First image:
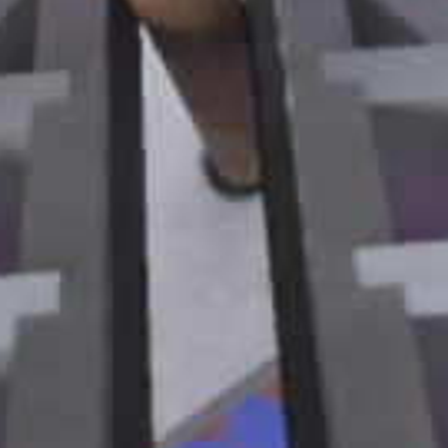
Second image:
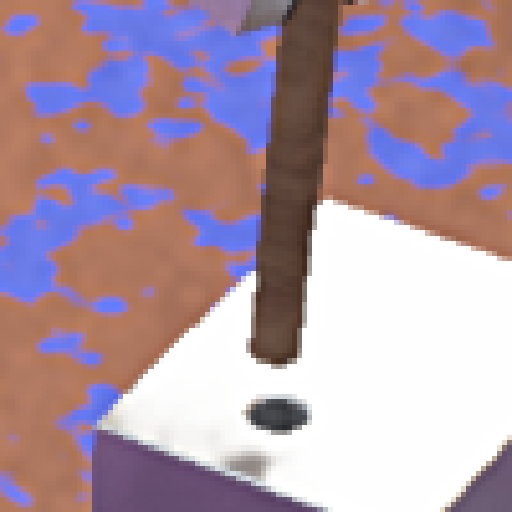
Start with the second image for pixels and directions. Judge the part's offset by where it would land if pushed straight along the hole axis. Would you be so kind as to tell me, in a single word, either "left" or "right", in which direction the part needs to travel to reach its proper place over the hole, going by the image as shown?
right
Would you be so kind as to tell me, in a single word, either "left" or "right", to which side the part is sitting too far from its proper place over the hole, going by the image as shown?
left
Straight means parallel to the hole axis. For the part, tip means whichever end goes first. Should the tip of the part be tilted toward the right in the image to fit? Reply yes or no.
yes
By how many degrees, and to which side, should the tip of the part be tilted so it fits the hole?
3° to the right
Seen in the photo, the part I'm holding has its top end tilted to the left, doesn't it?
No
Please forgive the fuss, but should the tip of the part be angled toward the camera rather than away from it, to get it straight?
No
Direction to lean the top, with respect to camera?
Toward the camera.
